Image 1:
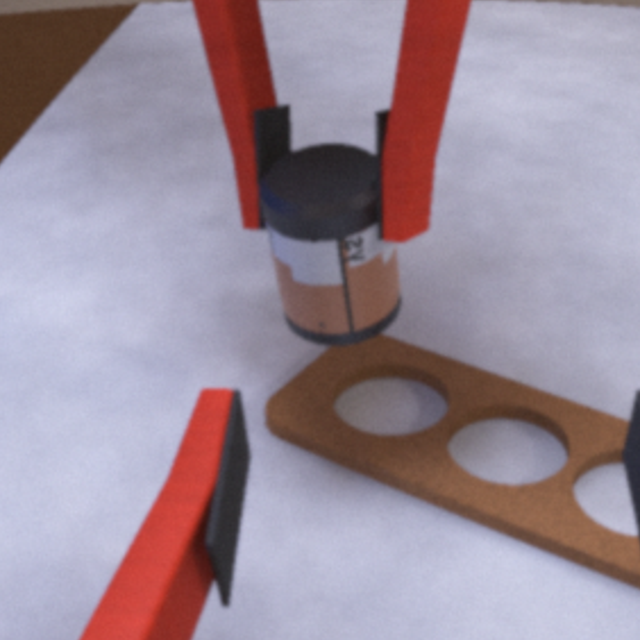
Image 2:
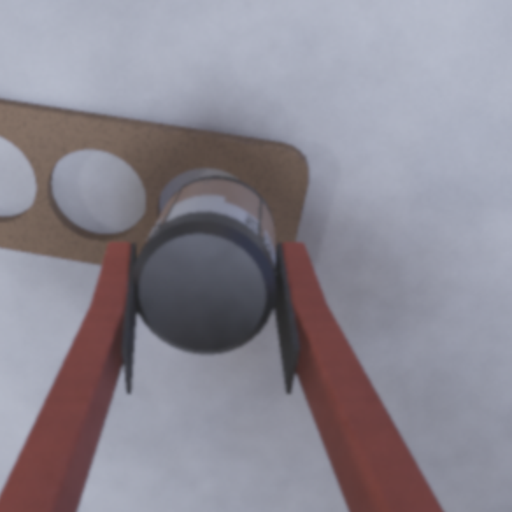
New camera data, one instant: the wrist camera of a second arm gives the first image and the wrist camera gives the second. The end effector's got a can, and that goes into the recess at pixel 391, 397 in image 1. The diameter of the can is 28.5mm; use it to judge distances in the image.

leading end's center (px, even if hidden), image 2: [217, 228]
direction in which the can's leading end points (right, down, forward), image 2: [0.13, -0.30, 0.95]
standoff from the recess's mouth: 34 mm
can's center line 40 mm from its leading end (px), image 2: [201, 293]
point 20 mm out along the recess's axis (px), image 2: [199, 248]
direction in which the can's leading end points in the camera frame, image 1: [0.07, 0.72, 0.69]
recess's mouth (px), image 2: [207, 215]
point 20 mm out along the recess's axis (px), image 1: [391, 336]
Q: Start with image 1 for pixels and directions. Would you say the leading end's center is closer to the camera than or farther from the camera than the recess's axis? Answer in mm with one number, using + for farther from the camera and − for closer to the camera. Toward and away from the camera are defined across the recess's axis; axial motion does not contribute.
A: -11
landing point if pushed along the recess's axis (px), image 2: [228, 172]
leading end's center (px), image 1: [343, 311]
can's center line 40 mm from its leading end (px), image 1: [322, 173]
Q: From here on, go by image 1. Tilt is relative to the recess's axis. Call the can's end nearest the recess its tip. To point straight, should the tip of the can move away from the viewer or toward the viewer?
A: toward
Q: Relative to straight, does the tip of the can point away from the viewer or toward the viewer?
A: away
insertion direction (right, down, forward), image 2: [0.14, -0.47, 0.87]
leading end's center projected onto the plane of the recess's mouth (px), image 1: [345, 422]
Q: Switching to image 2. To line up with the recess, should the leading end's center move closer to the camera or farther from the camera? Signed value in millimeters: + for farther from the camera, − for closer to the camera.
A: 16
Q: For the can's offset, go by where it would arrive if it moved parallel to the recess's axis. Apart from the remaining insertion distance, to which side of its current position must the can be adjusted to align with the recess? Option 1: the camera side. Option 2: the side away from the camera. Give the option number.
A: 2
